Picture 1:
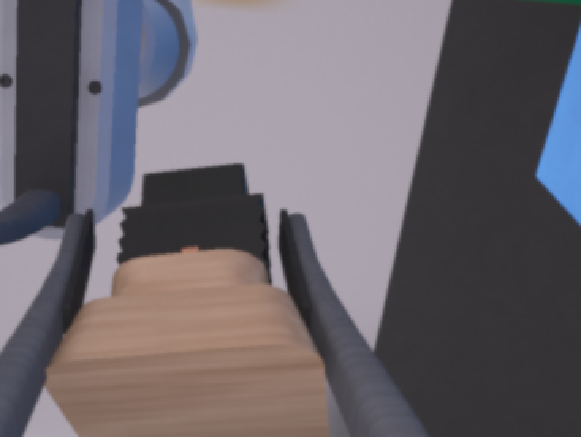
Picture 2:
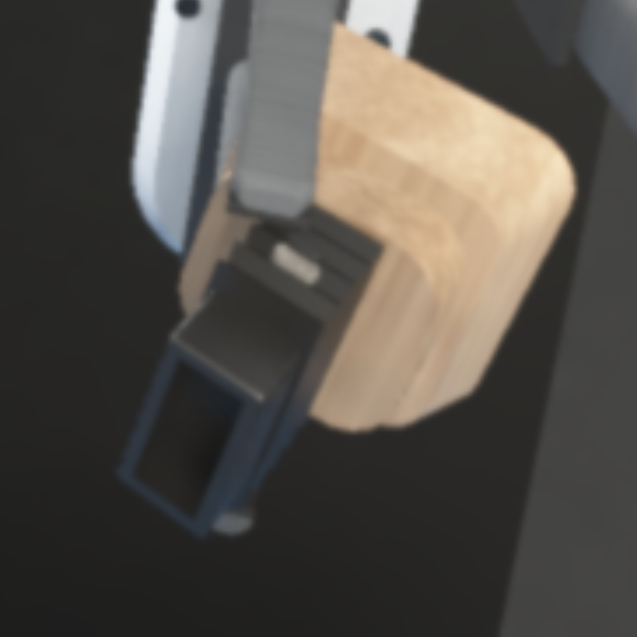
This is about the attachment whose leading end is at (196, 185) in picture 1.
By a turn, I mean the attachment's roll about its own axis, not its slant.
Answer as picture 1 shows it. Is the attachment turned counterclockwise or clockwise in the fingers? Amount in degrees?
counterclockwise, 10 degrees
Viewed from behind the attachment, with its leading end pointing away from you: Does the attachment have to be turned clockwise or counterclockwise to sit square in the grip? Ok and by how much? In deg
clockwise, 10 degrees
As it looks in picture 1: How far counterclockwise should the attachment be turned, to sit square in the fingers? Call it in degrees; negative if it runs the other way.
-10
